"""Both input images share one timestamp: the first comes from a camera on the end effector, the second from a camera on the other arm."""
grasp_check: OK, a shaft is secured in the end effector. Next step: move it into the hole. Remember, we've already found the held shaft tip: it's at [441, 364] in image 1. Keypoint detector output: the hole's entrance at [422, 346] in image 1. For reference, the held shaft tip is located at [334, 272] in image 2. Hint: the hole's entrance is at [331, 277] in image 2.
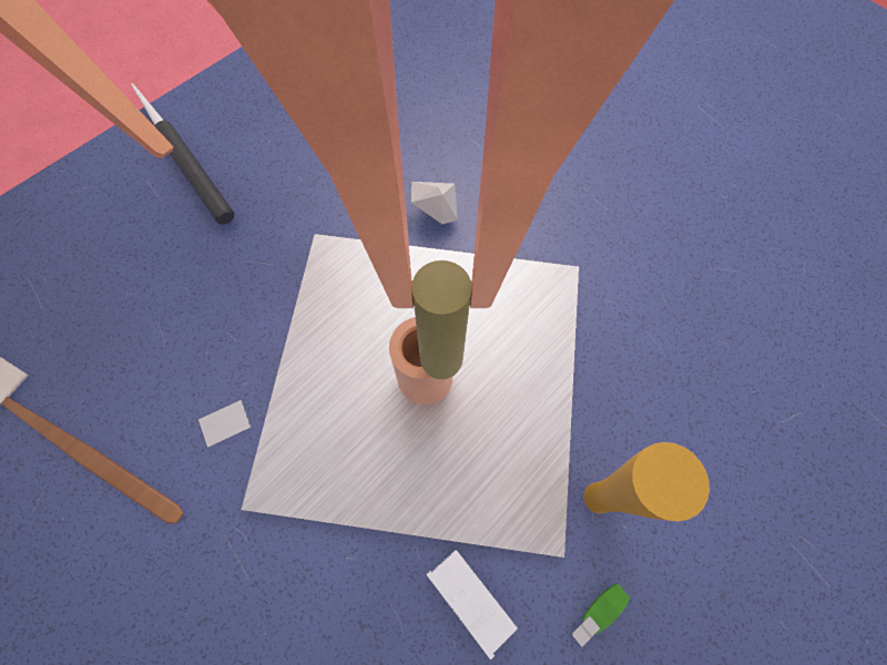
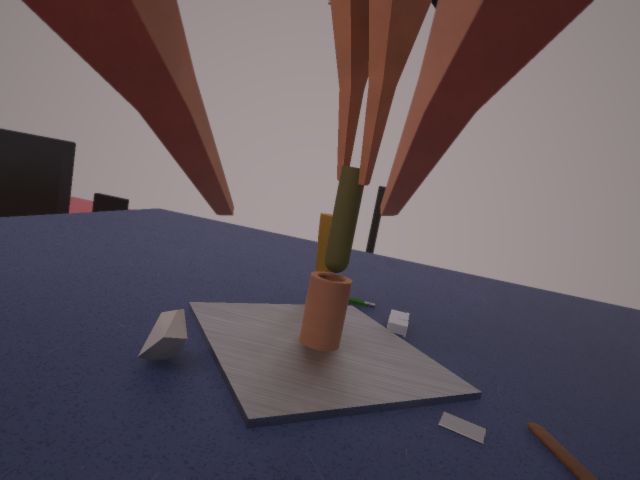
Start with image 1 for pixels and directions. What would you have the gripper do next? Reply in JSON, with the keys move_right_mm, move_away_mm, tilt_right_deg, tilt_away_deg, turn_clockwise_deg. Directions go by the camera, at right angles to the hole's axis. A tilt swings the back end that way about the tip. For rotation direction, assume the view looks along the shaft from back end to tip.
{"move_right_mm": -7.6, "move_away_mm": 8.6, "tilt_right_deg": 0, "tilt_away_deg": 0, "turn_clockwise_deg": 0}

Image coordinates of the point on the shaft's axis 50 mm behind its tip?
[441, 316]

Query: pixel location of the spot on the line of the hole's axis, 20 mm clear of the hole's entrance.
[420, 328]

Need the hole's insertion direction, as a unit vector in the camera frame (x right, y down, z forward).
[-0.01, 0.36, 0.93]

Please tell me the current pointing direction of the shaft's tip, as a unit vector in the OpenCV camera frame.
[-0.01, 0.36, 0.93]

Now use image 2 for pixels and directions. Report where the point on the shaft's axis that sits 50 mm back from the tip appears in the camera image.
[348, 199]

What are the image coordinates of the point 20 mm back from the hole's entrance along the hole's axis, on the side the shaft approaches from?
[337, 247]

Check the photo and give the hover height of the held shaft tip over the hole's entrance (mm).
1 mm

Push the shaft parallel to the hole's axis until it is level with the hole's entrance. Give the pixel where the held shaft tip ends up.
[334, 273]

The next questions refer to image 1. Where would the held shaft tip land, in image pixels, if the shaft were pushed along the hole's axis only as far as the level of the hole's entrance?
[441, 365]
